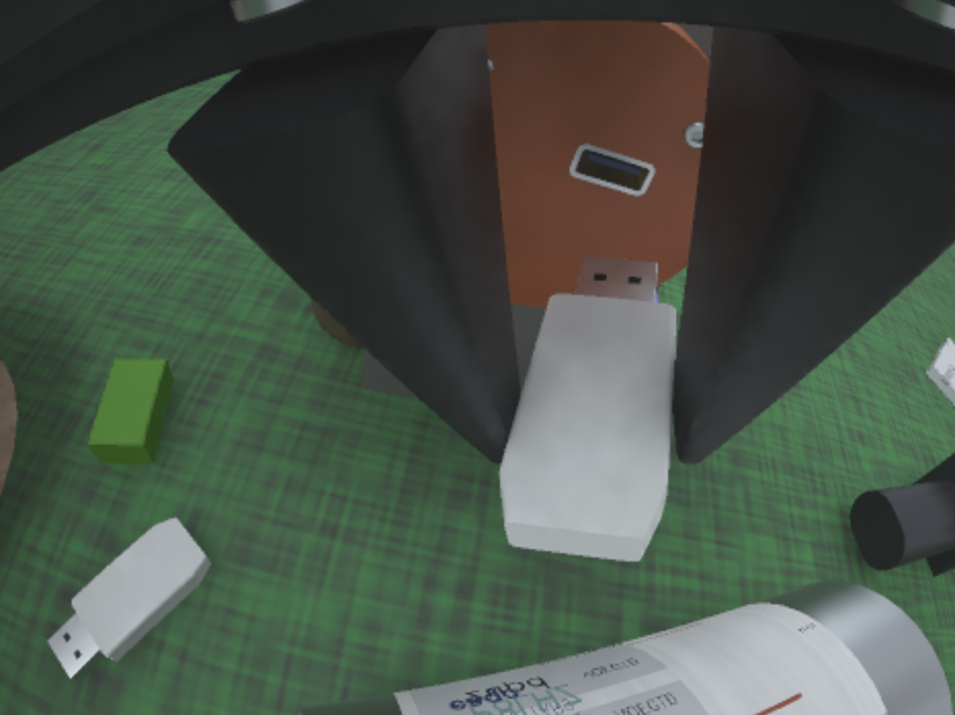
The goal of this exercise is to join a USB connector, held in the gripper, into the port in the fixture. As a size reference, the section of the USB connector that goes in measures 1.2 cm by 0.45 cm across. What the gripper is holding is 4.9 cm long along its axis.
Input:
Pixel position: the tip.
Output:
[620, 269]
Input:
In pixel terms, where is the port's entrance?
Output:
[612, 170]
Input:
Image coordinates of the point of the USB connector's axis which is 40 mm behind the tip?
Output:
[585, 472]
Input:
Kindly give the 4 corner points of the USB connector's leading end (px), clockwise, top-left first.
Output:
[583, 255], [658, 262], [655, 284], [583, 277]
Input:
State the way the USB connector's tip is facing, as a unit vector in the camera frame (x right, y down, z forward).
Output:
[0.14, -0.79, 0.60]
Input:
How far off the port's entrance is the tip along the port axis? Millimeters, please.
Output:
18.9 mm
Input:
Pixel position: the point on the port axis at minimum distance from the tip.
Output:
[619, 227]
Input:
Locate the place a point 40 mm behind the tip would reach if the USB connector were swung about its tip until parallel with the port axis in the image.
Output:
[639, 484]
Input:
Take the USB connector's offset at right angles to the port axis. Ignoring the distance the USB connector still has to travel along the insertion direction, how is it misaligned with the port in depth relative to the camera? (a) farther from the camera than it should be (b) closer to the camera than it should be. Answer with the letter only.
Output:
a
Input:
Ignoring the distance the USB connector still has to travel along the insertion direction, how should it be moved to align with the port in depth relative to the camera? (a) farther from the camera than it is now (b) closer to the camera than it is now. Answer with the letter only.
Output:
b
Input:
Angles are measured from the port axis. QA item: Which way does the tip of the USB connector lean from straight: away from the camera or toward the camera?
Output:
The tip leans 4° away from the camera.
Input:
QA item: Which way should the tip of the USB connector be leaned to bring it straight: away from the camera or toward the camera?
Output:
The tip should be leaned 4° toward the camera.
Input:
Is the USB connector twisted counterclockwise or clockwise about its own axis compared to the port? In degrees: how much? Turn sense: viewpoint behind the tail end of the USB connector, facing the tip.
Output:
Counterclockwise, 20°
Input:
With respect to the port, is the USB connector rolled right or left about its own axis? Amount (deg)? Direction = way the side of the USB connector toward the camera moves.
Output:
Left, 20°
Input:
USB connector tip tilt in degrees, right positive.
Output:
9
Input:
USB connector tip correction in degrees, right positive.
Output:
-9
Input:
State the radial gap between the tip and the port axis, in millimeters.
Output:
8.5 mm
